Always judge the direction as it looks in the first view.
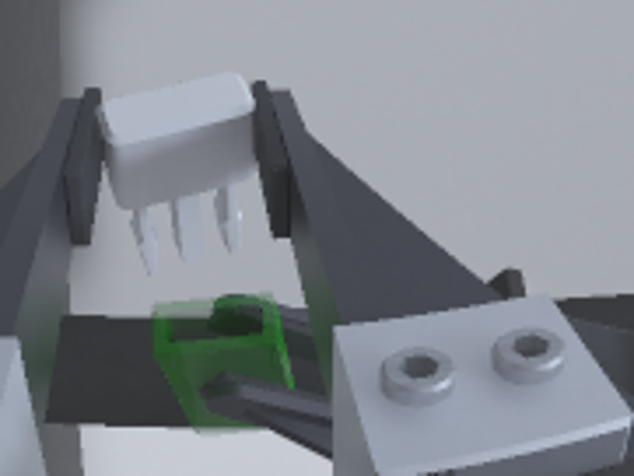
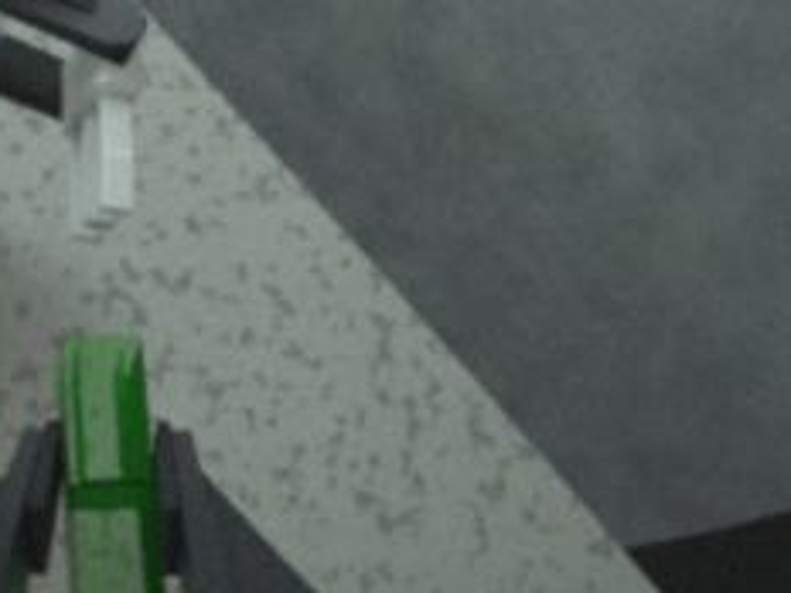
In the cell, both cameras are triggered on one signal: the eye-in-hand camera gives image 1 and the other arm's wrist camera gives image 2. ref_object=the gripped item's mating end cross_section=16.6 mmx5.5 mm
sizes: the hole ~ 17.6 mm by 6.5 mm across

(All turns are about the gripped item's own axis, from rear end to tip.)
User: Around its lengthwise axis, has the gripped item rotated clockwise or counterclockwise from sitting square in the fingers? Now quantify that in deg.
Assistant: 15° counterclockwise
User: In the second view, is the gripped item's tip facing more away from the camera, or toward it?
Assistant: toward
